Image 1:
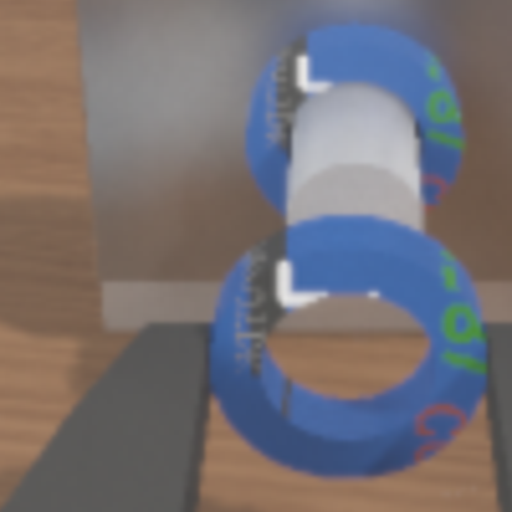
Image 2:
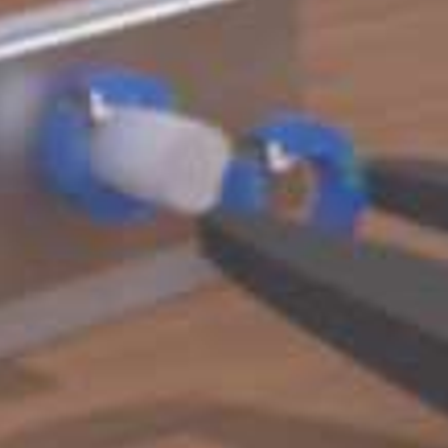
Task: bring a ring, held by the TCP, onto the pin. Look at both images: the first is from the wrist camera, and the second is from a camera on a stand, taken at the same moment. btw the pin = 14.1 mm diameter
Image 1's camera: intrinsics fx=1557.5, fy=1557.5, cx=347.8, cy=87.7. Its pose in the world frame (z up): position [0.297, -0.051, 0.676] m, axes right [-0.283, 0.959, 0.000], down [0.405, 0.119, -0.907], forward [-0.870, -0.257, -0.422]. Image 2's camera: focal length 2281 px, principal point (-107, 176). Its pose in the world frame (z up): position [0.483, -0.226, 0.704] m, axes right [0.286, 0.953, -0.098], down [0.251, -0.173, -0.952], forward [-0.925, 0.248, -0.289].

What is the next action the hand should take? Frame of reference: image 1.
Shift the ring 0.7 mm to the right. Then push it straight on.
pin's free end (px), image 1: (354, 223)
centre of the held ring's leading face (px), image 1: (348, 329)
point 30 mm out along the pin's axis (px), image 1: (356, 397)
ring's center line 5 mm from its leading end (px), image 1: (348, 360)
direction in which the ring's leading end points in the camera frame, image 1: [0.00, -0.42, 0.91]
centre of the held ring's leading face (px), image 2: (277, 195)
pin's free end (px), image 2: (197, 169)
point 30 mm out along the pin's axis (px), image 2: (330, 207)
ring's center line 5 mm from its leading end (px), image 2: (300, 201)
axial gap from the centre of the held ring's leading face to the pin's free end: 19.2 mm
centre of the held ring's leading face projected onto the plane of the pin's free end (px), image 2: (194, 171)
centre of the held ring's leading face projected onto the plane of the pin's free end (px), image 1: (348, 224)

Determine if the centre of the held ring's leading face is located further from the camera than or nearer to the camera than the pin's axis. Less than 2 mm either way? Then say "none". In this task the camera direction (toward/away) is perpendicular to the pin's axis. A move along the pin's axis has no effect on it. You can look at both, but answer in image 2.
none
